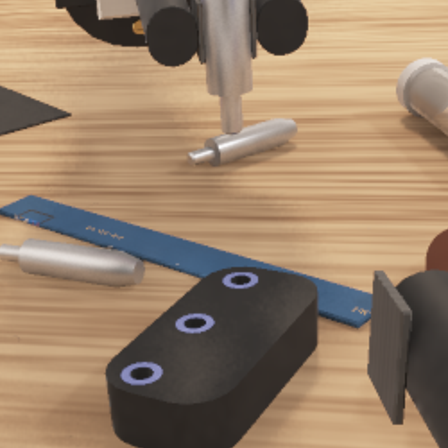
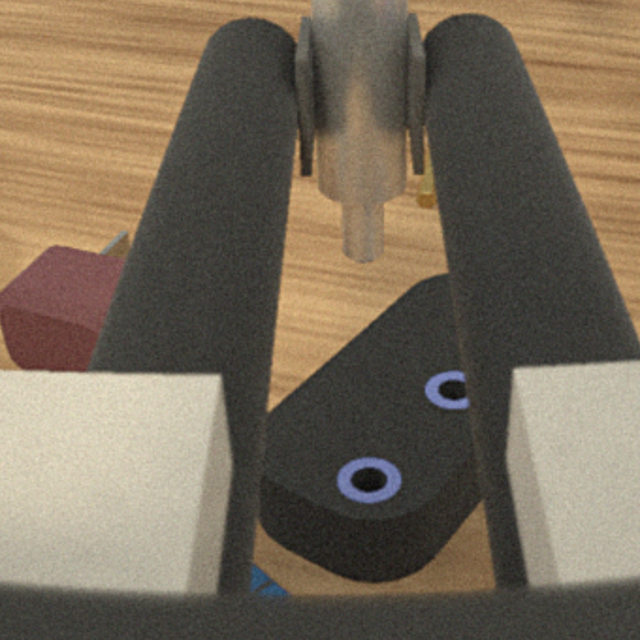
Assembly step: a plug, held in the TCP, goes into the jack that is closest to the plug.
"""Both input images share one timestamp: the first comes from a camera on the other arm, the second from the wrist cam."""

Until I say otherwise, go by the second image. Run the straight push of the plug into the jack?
Yes. It's lined up and straight, so push it straight in.
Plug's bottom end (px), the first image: (232,132)
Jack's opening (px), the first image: (240,280)
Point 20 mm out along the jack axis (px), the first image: (236,213)
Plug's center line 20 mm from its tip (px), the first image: (227,53)
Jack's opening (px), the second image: (369,479)
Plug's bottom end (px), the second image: (363,255)
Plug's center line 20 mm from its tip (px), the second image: (361,119)
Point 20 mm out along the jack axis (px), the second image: (366,383)
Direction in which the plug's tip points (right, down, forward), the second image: [0.01, 0.92, 0.40]
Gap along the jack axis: 42 mm
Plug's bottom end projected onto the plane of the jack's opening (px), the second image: (369,479)
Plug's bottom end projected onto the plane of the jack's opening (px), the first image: (240,280)
